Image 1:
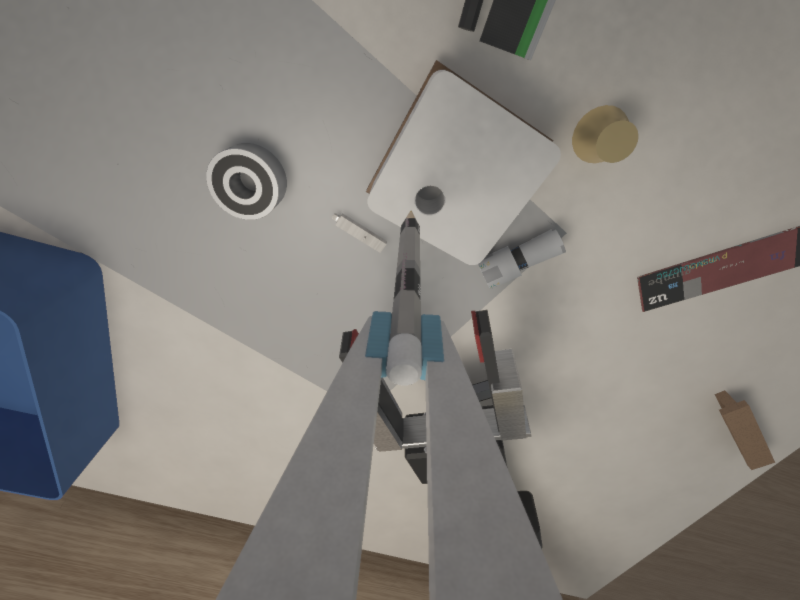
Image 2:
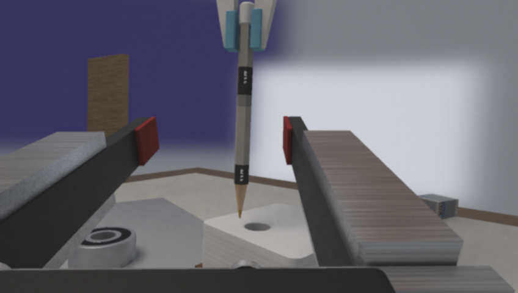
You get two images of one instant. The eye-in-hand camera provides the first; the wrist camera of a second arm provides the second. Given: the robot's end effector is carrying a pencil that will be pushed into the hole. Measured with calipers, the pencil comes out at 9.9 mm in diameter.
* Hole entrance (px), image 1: (429, 200)
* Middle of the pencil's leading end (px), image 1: (411, 211)
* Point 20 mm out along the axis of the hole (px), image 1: (430, 212)
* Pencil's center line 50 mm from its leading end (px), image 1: (409, 247)
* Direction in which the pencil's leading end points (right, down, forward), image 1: [0.03, -0.51, 0.86]
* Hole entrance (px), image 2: (257, 226)
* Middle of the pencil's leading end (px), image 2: (239, 218)
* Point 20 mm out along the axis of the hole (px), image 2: (258, 196)
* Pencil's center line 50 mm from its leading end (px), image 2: (242, 140)
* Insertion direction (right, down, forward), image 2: [-0.04, 1.00, 0.07]
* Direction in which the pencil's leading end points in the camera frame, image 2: [-0.04, 1.00, 0.07]
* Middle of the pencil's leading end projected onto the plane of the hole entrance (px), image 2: (239, 226)
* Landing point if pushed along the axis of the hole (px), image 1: (411, 207)

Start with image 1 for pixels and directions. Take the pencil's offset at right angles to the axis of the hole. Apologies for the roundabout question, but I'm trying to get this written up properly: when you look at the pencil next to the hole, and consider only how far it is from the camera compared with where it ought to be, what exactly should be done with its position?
Move it closer to the camera

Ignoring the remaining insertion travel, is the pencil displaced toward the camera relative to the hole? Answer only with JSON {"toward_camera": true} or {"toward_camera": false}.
{"toward_camera": false}

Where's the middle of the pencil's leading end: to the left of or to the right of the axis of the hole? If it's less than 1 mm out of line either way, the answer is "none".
Left

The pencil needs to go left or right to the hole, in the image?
Right
